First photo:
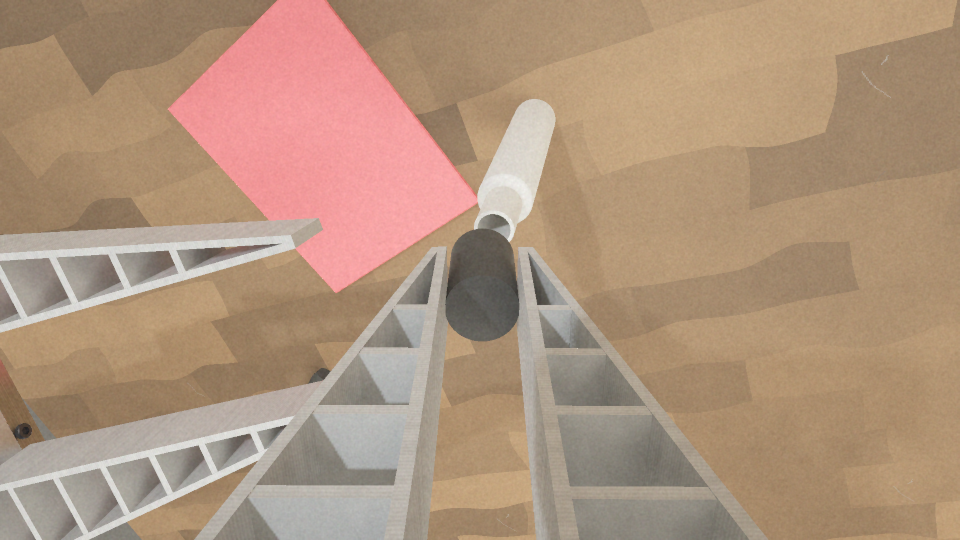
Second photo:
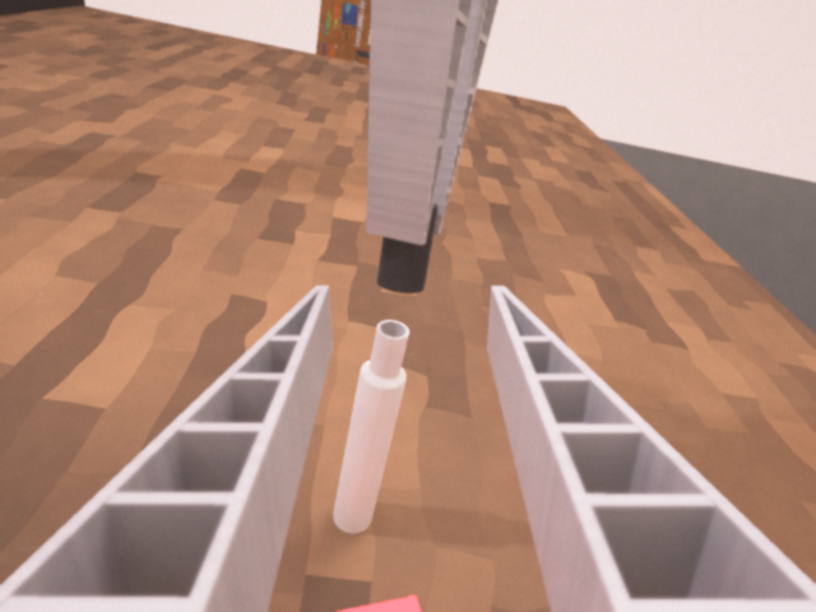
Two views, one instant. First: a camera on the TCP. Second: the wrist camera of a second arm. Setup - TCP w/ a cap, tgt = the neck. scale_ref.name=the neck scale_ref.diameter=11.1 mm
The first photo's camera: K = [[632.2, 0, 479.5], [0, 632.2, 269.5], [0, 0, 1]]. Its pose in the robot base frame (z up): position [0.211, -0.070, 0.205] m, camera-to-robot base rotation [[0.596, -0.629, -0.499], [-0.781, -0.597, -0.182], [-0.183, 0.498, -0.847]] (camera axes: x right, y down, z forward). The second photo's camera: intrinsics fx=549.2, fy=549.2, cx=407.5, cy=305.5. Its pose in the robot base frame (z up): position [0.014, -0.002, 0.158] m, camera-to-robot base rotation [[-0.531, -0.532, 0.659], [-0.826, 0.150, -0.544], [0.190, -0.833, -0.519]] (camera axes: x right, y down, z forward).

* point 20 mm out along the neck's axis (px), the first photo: [480, 265]
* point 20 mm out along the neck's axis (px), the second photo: [404, 278]
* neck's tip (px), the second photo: [393, 329]
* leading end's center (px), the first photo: [482, 257]

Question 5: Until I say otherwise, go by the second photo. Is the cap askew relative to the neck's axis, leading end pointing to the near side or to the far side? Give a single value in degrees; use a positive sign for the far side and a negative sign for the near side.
-11

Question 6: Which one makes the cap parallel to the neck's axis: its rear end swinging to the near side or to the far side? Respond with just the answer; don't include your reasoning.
near side
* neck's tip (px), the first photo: [494, 229]
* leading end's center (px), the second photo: [400, 285]

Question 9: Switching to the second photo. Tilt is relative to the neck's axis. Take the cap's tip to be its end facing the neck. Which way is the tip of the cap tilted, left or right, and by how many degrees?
Right, 3 degrees

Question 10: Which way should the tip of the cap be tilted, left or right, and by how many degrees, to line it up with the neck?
Left, 3 degrees

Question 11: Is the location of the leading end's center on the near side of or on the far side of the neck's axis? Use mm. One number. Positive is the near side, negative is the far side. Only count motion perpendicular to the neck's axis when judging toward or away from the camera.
0
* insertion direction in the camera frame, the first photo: [0.18, -0.50, 0.85]
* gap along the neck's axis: 17 mm
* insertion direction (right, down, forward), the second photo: [-0.19, 0.83, 0.52]
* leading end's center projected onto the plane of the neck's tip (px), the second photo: [391, 328]
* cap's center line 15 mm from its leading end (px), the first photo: [482, 284]
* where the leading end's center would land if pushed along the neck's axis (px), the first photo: [493, 226]

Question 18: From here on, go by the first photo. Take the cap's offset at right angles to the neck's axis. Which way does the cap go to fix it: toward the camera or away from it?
Away from the camera, 1 mm.

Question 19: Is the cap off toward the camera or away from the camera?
toward the camera
